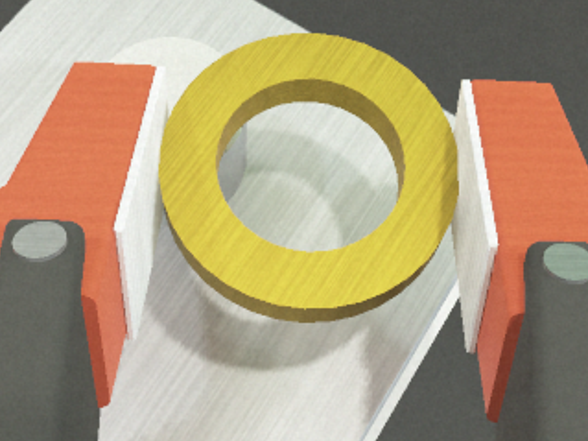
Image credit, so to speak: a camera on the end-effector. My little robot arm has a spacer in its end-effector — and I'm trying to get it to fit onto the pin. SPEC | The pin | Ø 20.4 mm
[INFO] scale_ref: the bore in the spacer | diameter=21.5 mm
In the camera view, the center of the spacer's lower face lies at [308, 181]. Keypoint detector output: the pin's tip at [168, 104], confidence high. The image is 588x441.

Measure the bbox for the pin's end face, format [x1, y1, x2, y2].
[87, 37, 246, 176]

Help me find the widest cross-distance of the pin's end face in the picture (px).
159 px

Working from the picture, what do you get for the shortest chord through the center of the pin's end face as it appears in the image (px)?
138 px

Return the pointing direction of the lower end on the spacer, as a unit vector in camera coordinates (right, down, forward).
[-0.09, 0.45, 0.89]

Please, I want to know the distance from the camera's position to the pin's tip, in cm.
13.0 cm

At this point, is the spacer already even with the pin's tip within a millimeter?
No

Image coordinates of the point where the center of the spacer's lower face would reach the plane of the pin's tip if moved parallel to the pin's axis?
[304, 205]

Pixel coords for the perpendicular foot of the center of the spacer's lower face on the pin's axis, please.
[164, 76]

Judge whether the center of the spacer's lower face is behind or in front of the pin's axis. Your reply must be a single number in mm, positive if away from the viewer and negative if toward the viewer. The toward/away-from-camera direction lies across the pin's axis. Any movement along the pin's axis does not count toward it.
-14.4
